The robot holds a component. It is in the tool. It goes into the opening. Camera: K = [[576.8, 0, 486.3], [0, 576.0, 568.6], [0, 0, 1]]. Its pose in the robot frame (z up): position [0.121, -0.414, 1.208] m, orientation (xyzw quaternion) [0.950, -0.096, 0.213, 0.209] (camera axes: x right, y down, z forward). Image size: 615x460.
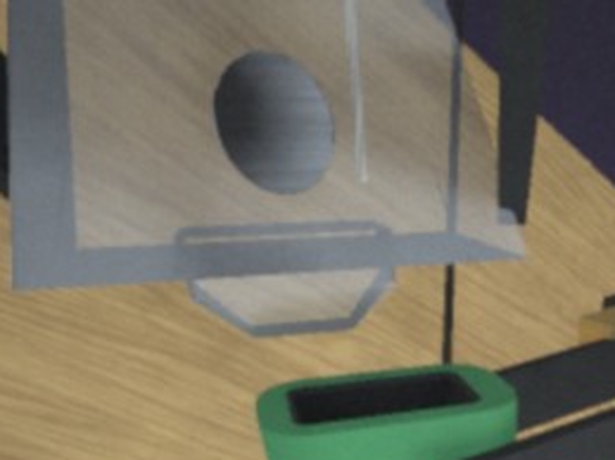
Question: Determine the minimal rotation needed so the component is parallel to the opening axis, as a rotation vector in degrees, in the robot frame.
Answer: [0, 0, 0]
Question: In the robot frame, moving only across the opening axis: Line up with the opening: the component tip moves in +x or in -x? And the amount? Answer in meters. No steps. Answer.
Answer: +x, 0.0097 m
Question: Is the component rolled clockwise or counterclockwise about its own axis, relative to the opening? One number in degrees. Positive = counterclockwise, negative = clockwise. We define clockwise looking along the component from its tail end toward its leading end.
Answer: 0
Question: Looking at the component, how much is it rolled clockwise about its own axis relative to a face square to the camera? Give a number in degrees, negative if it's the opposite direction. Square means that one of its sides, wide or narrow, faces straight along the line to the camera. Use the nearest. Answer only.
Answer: -3
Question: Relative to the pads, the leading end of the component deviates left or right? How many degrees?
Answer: Right, 1°
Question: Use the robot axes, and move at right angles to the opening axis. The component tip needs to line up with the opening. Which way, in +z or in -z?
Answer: +z
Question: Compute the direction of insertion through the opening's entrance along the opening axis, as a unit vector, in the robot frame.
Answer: [0.00, -0.98, -0.19]
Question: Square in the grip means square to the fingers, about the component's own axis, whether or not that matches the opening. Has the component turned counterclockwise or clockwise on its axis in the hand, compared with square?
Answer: Counterclockwise
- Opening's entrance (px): (382, 395)
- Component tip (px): (302, 327)
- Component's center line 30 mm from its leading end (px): (253, 61)
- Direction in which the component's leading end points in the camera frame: [0.01, 0.81, 0.59]
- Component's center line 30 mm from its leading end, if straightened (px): (253, 61)
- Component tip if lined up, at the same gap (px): (374, 326)
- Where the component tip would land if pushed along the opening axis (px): (315, 396)
